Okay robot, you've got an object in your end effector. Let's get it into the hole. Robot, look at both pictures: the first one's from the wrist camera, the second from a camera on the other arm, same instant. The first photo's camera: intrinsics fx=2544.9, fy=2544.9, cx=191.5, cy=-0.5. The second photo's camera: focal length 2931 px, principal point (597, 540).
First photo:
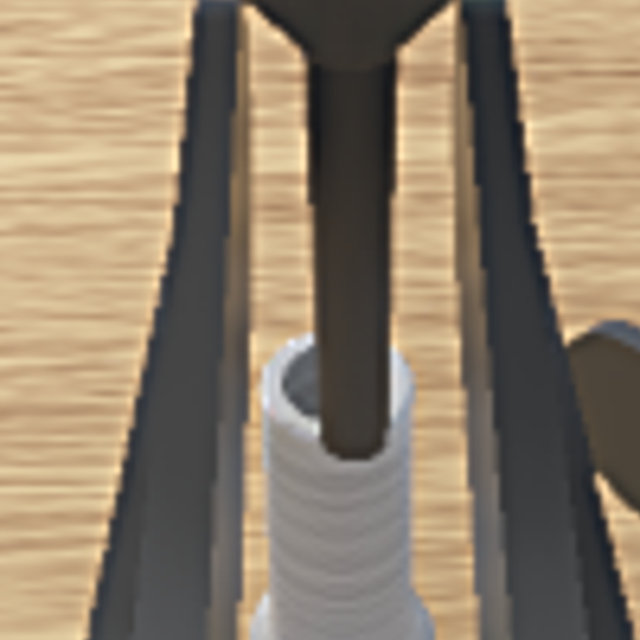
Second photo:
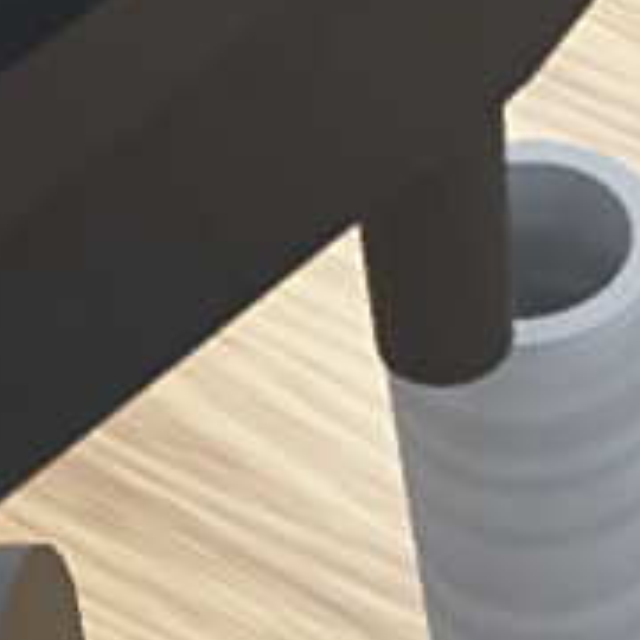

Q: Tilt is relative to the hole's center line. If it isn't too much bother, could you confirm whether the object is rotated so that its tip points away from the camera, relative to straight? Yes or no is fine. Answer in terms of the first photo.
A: No
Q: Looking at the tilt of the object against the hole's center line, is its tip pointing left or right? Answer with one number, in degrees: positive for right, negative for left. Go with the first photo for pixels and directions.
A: 0
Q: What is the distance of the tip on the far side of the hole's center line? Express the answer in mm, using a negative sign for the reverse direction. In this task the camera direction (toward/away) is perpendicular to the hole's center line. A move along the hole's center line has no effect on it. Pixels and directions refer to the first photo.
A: -5.7
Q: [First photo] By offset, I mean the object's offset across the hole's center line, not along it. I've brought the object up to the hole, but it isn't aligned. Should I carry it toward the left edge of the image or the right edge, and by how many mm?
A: The left edge, 1.2 mm
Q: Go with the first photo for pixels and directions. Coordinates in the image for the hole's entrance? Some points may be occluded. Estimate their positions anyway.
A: (337, 382)
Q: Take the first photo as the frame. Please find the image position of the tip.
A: (353, 436)
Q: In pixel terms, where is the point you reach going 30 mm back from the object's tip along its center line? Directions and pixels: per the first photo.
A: (351, 123)
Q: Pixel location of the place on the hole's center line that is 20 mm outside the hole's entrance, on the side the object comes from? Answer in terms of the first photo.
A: (333, 189)
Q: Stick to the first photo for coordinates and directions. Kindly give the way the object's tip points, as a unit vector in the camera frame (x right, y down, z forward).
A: [0.04, 0.81, 0.59]
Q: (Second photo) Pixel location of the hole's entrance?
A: (521, 238)
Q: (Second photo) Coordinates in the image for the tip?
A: (444, 336)
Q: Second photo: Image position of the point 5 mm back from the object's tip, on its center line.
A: (435, 236)
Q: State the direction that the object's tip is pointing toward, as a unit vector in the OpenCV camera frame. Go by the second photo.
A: [0.03, 0.66, 0.75]
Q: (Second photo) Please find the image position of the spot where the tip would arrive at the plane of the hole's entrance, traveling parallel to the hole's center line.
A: (445, 341)
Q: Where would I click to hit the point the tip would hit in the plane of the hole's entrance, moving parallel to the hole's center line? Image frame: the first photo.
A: (353, 439)
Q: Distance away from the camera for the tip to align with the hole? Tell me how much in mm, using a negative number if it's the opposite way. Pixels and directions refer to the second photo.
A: +4.9
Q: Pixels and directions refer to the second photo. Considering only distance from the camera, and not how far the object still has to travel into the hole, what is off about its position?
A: It is too close to the camera
